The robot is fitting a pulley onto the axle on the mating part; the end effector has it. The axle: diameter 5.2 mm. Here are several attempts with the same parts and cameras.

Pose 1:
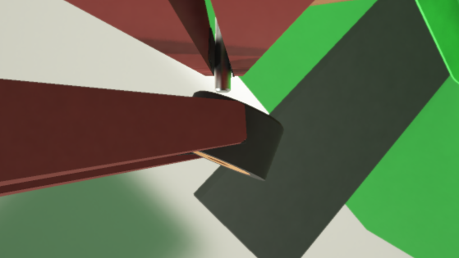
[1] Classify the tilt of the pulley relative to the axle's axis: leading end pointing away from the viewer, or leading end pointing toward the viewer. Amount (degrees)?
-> Away, 1°
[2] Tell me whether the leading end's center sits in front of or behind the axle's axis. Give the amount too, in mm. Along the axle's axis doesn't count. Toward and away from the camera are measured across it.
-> In front, 10.8 mm
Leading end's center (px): x=239, y=110
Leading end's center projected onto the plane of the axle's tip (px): x=239, y=84

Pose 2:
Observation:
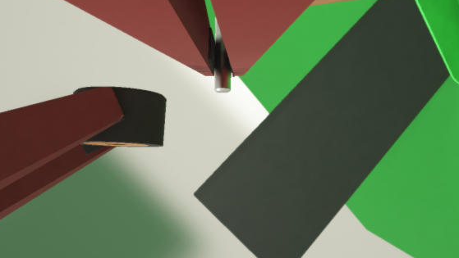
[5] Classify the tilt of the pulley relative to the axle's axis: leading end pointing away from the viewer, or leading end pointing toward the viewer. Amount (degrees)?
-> Toward, 1°
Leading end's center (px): x=121, y=94
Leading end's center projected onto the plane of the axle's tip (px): x=121, y=91

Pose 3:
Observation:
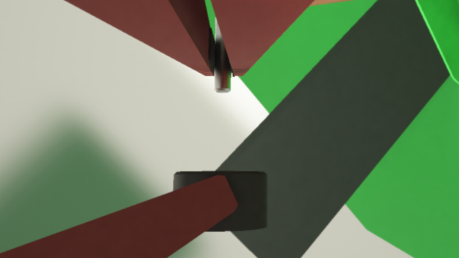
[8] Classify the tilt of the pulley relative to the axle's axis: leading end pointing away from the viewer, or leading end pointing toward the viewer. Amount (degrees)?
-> 0°
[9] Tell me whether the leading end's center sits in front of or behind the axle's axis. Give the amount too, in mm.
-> 0.0 mm
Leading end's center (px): x=220, y=171
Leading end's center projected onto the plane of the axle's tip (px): x=222, y=91

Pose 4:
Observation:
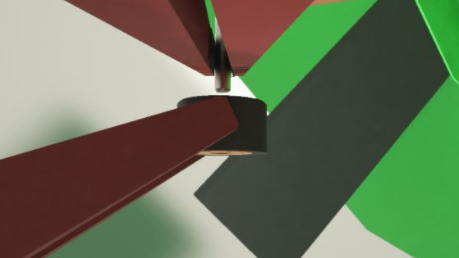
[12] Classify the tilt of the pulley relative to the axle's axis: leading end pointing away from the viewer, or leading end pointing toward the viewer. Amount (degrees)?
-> 0°
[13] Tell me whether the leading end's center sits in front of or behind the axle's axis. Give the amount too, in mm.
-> In front, 0.1 mm
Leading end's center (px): x=222, y=102
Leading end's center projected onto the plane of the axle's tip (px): x=222, y=91

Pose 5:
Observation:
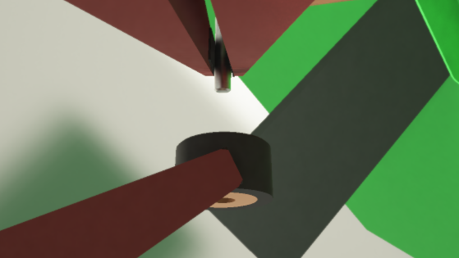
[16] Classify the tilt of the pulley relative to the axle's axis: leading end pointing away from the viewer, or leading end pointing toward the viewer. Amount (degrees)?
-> Away, 15°
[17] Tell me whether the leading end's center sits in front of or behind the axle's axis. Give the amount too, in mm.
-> In front, 3.4 mm
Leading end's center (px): x=223, y=147
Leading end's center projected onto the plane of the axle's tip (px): x=224, y=89

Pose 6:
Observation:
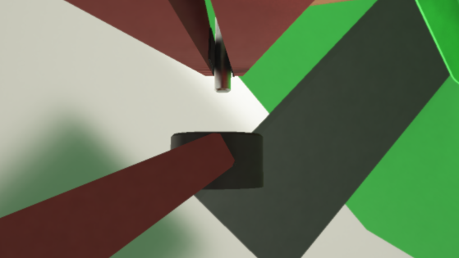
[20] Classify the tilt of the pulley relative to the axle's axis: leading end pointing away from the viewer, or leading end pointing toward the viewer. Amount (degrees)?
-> Toward, 2°
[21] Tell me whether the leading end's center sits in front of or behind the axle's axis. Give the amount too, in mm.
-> In front, 0.7 mm
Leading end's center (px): x=217, y=134
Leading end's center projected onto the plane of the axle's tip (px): x=218, y=91

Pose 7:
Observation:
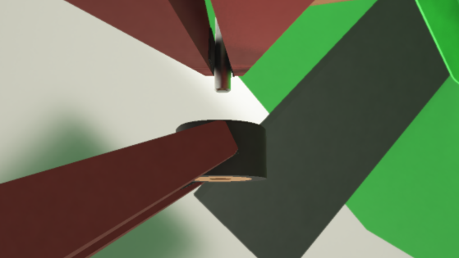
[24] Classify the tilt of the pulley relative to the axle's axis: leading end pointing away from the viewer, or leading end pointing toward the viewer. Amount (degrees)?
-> Away, 4°
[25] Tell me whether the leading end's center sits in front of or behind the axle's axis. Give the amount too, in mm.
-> Behind, 1.6 mm
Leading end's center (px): x=221, y=128
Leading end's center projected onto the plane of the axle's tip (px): x=222, y=92

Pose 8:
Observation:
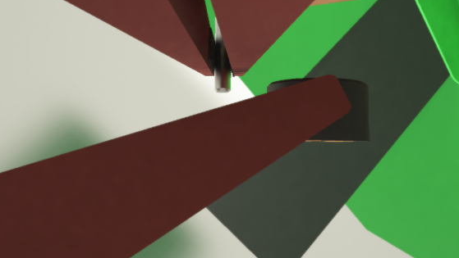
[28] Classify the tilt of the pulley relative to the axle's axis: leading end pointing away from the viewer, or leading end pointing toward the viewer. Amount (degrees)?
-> Toward, 4°
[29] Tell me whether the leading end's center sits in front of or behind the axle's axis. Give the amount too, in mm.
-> In front, 14.5 mm
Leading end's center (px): x=316, y=84
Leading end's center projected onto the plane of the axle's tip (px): x=316, y=80
